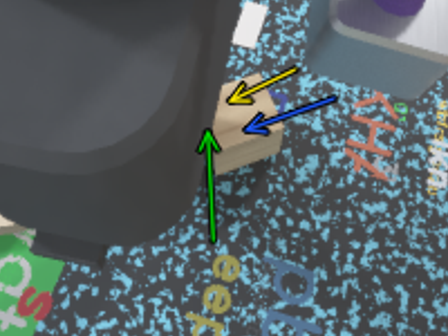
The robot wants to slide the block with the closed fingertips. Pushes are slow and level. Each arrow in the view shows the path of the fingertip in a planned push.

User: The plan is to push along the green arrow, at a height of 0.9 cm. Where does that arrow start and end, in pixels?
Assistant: From (213, 241) to (207, 132)

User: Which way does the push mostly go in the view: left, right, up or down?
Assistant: up

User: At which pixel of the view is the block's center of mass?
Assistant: (237, 124)

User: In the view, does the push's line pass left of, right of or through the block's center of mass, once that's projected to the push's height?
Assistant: Left of it

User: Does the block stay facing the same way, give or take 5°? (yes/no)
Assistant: no
